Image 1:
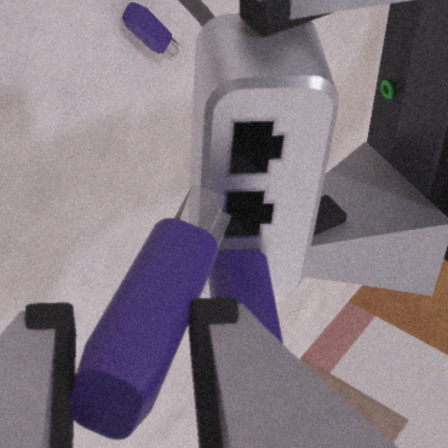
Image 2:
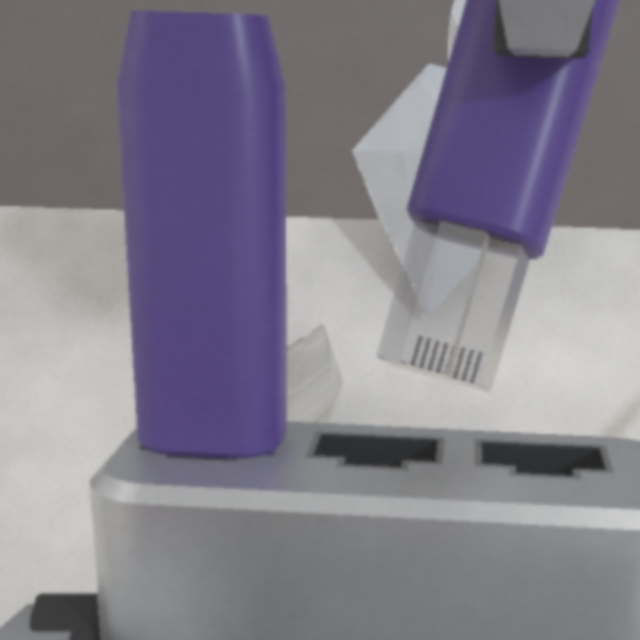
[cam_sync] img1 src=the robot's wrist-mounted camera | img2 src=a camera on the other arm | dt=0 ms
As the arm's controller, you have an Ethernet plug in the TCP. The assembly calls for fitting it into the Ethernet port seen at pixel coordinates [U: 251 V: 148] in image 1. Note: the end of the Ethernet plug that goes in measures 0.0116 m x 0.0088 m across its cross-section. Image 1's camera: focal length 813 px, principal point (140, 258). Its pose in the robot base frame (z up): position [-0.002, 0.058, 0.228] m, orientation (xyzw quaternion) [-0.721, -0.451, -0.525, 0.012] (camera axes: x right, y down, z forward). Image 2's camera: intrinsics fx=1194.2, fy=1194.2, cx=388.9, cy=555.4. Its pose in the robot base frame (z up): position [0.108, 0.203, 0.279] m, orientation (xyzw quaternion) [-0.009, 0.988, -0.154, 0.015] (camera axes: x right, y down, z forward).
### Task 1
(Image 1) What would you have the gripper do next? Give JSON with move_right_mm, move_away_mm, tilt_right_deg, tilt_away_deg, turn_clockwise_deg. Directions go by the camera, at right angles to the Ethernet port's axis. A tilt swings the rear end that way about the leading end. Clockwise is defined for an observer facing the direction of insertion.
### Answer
{"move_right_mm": 11.2, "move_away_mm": -9.6, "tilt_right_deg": 16, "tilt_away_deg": 17, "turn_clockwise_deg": -14}
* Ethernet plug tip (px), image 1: (200, 214)
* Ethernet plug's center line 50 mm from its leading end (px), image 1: (116, 383)
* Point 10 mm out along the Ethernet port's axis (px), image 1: (258, 184)
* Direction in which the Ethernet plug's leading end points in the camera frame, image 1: [0.30, -0.52, 0.80]
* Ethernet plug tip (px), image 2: (433, 375)
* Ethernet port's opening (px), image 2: (542, 455)
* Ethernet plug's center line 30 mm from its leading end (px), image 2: (515, 97)
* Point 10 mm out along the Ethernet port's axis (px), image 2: (550, 358)
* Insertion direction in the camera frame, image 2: [-0.03, 0.91, 0.40]
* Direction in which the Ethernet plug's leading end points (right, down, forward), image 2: [-0.28, 0.96, 0.09]
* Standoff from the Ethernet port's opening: 5 mm
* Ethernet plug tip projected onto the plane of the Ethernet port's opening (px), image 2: (431, 422)
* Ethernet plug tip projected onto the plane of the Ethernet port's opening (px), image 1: (198, 195)
